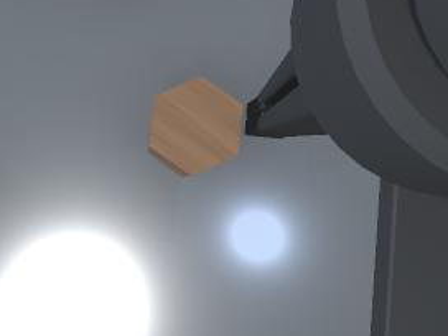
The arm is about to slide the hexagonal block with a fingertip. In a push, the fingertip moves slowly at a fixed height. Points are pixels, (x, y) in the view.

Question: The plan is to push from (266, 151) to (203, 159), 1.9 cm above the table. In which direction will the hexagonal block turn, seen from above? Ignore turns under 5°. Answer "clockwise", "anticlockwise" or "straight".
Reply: clockwise
